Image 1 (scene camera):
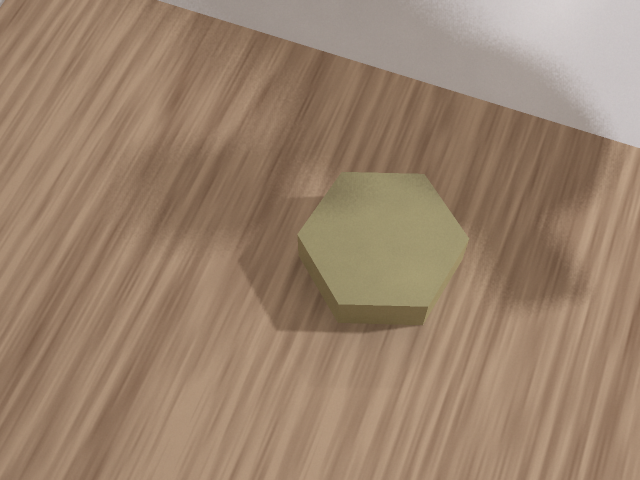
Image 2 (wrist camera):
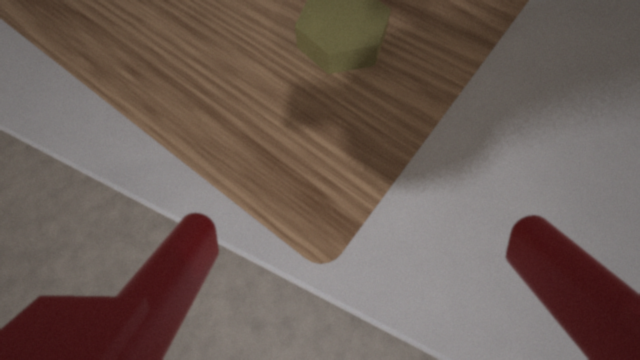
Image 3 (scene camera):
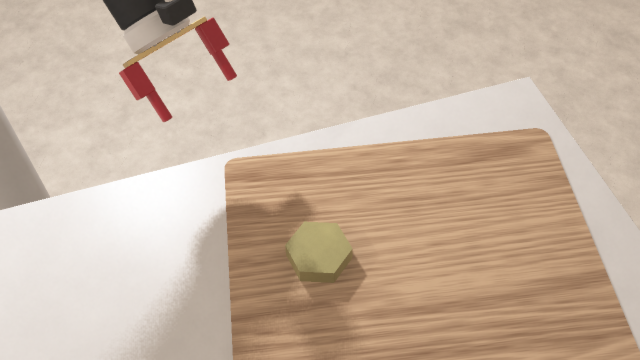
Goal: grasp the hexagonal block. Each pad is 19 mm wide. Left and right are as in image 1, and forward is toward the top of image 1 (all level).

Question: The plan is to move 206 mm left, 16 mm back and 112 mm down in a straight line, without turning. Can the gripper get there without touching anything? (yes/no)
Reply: no
